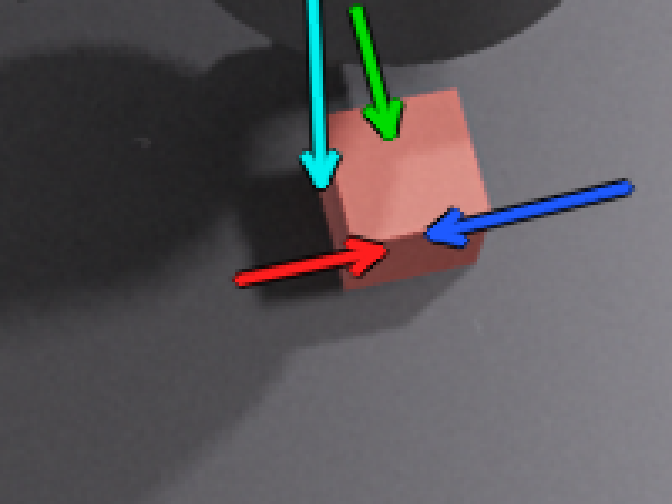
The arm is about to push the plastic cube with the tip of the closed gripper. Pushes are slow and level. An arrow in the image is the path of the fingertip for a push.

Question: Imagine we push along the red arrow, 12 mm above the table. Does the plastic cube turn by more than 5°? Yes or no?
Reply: Yes
